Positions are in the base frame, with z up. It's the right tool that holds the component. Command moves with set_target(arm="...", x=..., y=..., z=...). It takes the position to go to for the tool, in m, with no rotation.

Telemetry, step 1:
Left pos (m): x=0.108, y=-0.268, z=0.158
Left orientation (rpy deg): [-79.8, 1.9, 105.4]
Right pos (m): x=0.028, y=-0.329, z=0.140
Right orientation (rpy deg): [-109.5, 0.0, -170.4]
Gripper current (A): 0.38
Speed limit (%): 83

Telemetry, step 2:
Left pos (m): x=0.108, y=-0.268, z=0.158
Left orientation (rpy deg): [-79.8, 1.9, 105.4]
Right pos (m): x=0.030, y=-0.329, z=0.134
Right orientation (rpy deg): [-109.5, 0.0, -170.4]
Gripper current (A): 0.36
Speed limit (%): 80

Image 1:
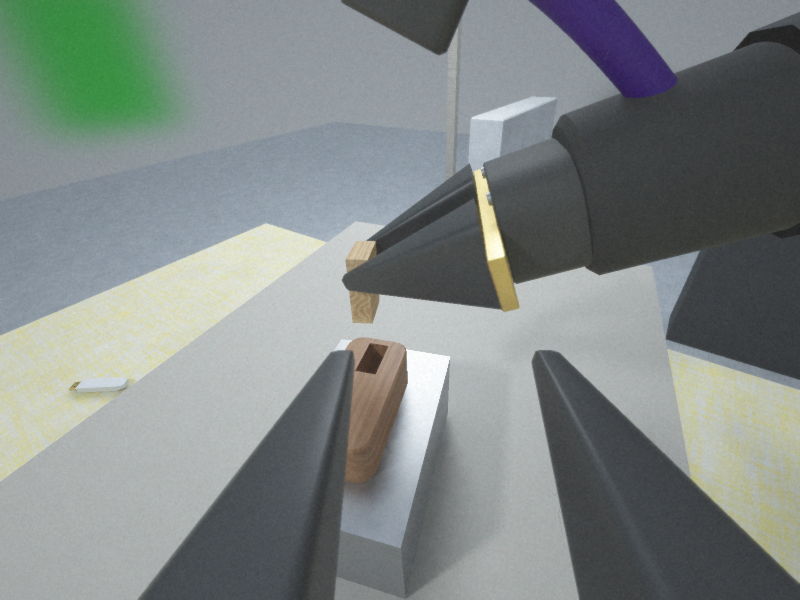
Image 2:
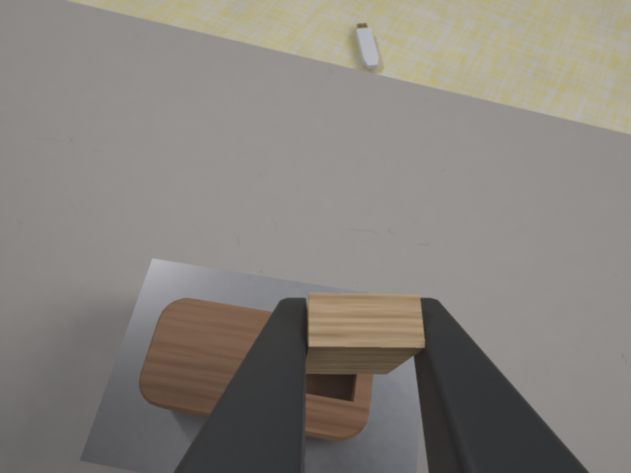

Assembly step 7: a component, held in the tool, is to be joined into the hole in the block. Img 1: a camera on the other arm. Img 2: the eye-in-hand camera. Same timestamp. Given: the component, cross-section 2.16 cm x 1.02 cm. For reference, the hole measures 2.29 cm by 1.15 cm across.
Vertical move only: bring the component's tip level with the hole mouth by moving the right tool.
set_target(arm="right", x=0.030, y=-0.329, z=0.107)
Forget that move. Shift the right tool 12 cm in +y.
set_target(arm="right", x=0.030, y=-0.209, z=0.134)
